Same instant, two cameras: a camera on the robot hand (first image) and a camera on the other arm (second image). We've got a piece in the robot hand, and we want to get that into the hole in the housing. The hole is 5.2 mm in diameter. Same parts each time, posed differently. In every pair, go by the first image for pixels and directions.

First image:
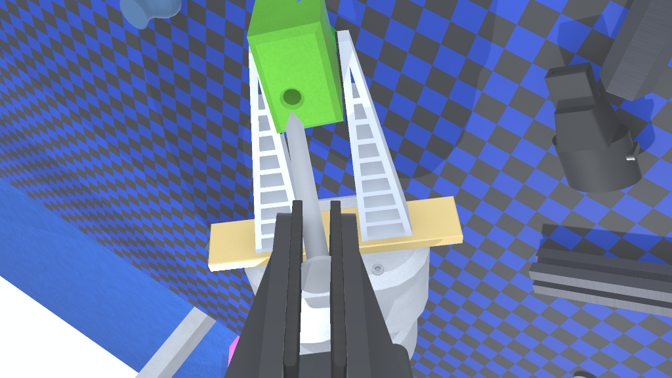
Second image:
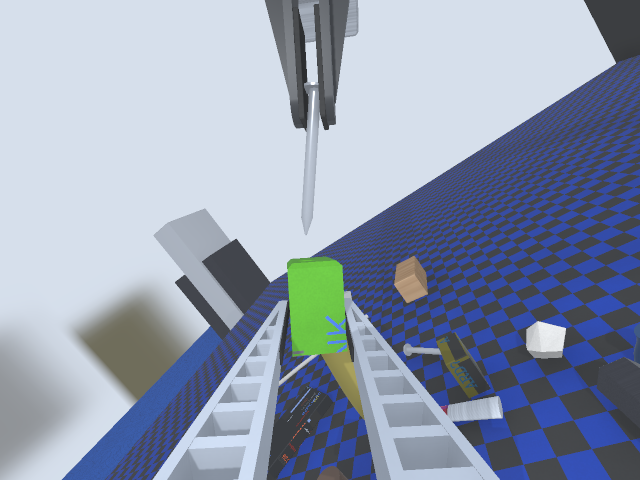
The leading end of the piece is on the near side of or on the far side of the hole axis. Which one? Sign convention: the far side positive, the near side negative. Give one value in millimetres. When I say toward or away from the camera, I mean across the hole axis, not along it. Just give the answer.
-1.5
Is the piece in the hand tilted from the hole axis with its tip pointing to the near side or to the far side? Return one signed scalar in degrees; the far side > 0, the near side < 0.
-4

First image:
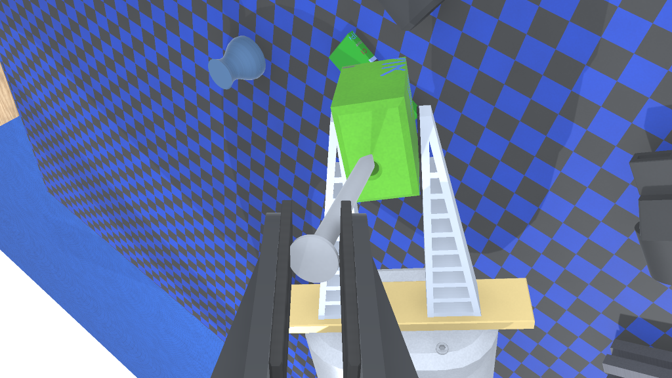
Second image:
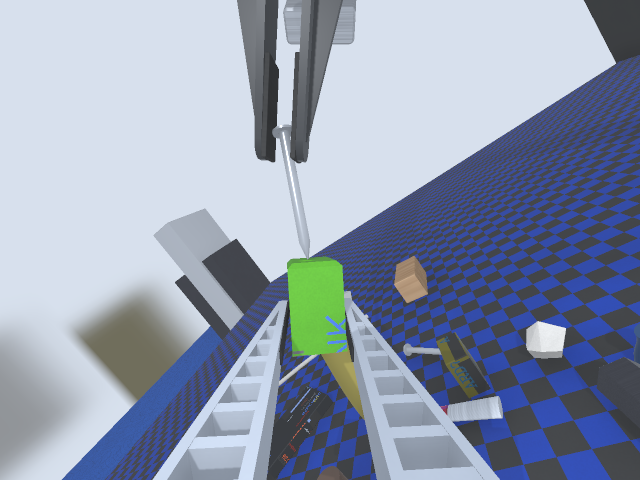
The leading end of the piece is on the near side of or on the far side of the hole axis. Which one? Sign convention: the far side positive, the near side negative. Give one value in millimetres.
-4.8
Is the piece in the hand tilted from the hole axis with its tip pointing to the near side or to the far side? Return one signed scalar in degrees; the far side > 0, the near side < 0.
6

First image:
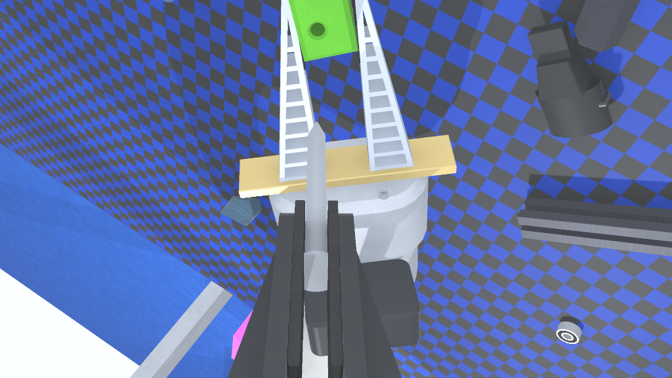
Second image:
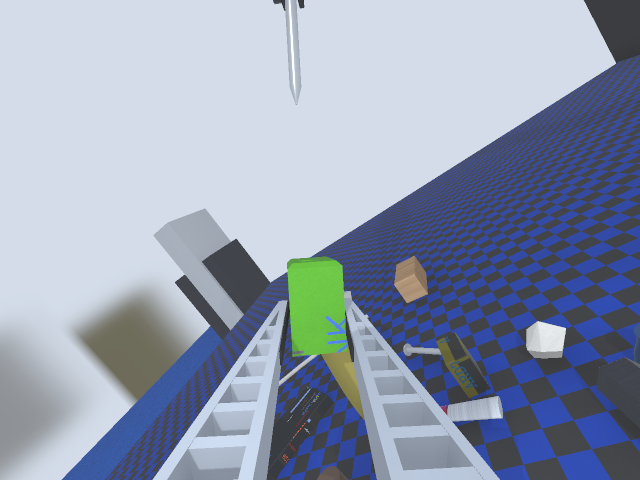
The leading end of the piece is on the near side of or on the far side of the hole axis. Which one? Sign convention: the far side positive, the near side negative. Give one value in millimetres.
0.2
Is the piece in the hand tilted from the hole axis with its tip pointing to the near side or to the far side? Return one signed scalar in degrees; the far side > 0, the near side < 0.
0

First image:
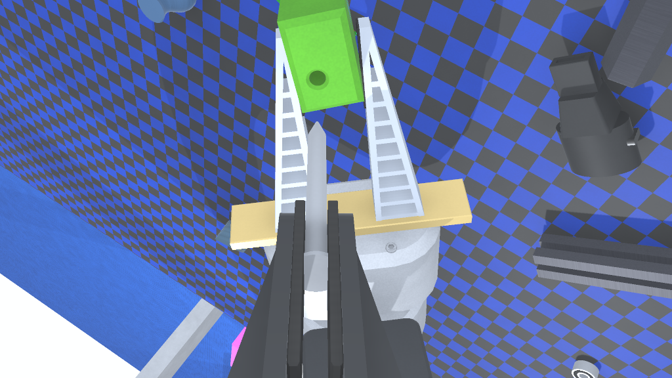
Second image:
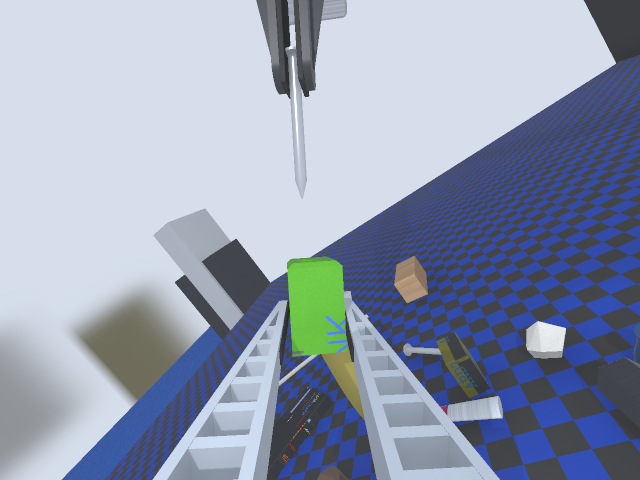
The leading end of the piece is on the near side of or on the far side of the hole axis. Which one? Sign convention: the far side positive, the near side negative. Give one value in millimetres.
0.0
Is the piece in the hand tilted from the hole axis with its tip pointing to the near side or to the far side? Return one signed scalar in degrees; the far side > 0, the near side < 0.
0

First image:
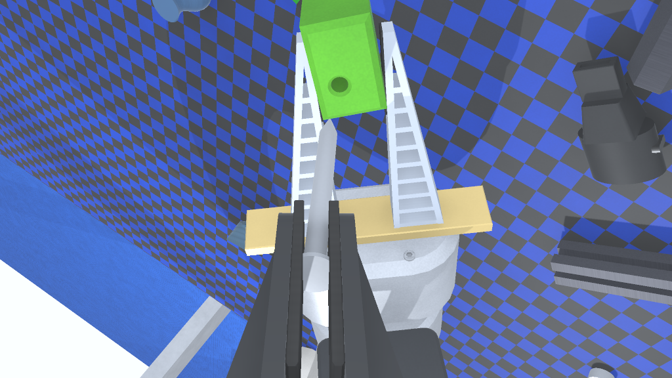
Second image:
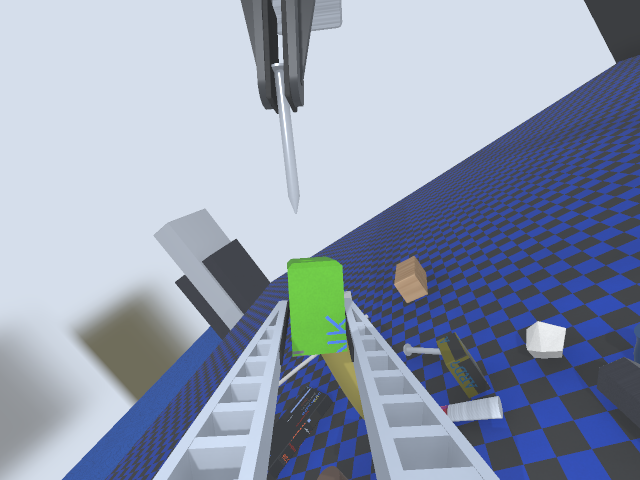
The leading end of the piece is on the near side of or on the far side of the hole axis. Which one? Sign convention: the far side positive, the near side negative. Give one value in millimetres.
0.1
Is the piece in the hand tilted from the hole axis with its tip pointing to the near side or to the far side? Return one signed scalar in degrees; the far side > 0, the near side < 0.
-1
